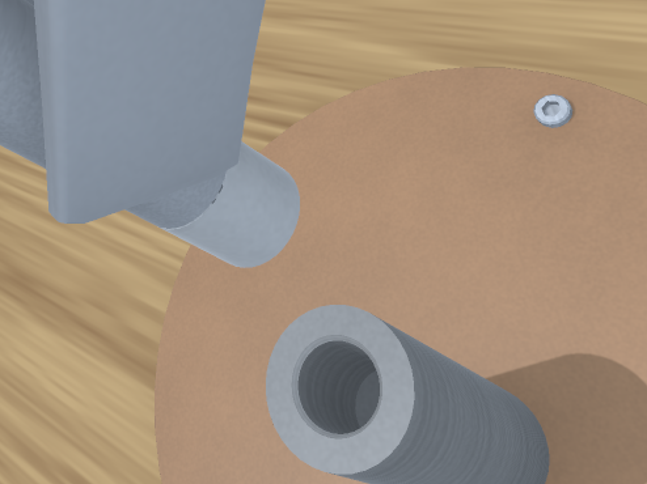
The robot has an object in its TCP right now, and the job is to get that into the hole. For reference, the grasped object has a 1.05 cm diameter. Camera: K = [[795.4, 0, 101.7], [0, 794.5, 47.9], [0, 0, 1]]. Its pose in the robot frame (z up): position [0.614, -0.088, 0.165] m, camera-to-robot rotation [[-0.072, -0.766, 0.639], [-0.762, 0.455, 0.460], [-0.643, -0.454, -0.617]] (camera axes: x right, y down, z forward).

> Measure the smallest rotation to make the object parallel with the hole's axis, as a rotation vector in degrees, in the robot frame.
[5, -4, 0]
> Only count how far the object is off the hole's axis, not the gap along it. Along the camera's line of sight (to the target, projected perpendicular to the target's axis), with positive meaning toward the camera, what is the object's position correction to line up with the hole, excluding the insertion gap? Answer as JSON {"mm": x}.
{"mm": -4.9}
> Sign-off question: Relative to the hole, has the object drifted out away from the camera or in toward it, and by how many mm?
In toward the camera, 4.9 mm
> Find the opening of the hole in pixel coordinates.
(335, 385)
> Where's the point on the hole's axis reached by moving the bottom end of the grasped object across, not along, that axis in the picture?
(166, 314)
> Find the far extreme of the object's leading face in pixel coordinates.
(221, 201)
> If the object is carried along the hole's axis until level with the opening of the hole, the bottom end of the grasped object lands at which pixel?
(408, 309)
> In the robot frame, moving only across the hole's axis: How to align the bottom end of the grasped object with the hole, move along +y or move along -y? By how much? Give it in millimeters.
+y, 11.9 mm
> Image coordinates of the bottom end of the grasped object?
(256, 215)
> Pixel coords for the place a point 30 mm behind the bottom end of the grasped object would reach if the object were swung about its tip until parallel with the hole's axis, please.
(42, 83)
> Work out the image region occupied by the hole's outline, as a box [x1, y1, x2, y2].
[295, 339, 377, 433]
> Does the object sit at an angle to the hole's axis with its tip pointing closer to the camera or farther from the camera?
Closer
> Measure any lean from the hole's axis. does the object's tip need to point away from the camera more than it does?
yes
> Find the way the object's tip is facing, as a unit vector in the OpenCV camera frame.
[0.71, 0.47, 0.53]
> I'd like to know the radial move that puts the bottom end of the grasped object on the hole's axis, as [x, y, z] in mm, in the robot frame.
[-6.1, 11.9, 0.0]
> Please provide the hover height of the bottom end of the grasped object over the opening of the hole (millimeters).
36.1 mm
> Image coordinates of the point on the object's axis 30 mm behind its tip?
(18, 77)
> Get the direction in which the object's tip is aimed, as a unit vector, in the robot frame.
[-0.07, -0.09, -0.99]
